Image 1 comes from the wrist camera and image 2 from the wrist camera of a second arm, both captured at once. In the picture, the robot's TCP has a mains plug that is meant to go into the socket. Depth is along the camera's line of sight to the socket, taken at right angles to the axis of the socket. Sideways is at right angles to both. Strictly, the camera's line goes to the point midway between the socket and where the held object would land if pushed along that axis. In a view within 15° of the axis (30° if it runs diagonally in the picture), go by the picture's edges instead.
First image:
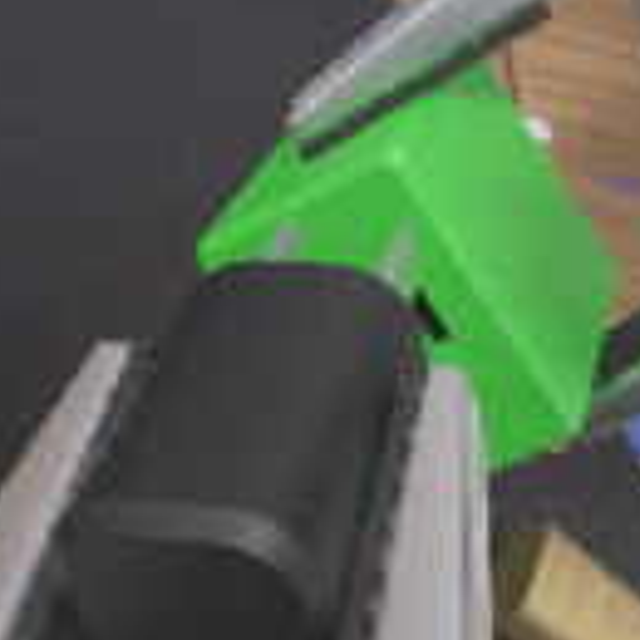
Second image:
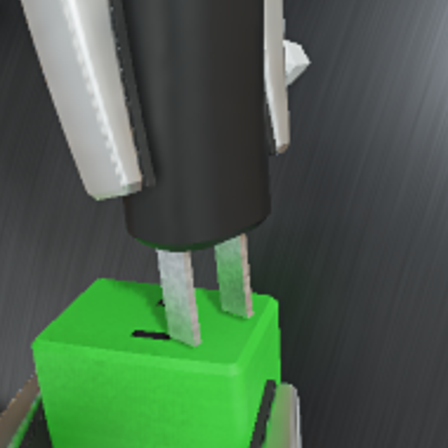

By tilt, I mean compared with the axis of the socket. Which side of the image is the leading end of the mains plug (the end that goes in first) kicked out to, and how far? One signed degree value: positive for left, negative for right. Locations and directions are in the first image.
3°
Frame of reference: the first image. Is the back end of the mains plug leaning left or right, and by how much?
Right, 3°
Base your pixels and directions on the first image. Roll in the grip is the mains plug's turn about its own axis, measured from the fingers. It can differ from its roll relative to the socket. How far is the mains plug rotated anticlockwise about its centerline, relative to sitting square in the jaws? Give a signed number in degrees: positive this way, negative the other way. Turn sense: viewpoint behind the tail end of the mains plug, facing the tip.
0
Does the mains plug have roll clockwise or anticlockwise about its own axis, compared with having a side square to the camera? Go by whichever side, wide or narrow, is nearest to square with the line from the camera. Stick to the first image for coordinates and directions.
anticlockwise
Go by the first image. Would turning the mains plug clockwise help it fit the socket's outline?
No.
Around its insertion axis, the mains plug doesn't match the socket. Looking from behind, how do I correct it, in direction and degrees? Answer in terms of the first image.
Counter-clockwise by 28°
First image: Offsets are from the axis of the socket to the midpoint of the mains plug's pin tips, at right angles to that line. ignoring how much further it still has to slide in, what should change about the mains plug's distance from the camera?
make it farther
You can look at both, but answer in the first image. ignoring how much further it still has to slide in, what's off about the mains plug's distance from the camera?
it's too close
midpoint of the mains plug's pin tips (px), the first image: x=353, y=249
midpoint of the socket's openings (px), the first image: x=379, y=336
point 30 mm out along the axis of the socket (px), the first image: x=302, y=491
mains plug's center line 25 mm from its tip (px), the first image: x=291, y=380
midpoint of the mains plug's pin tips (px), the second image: x=212, y=327
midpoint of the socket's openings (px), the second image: x=164, y=319
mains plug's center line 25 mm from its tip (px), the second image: x=196, y=183
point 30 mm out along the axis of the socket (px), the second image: x=153, y=153
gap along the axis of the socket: 1.6 mm
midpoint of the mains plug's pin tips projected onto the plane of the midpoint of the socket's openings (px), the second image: x=212, y=336
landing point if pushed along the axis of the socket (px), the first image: x=357, y=242
